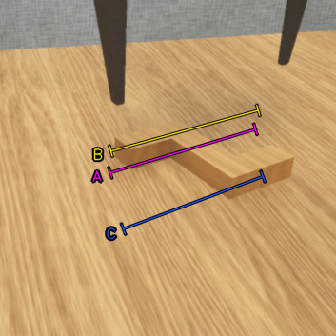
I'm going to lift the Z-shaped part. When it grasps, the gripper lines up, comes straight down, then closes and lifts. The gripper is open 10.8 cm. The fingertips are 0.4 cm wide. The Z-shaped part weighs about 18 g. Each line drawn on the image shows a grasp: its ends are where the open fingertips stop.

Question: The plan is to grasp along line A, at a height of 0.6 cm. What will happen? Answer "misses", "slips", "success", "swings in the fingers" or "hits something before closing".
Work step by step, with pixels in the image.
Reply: Open fingertips: (110, 172) and (255, 129)
Way in: clear.
The fingers overlap it by 0.7 cm from their tips.
Width at the pads: 1.7 cm
Once gripped, the pads press on it head-on.
Weight: about 18 g
Center of mass: (201, 156), 1.2 cm horizontally from the middle of where it's gripped
The pads can hold that.
Answer: success
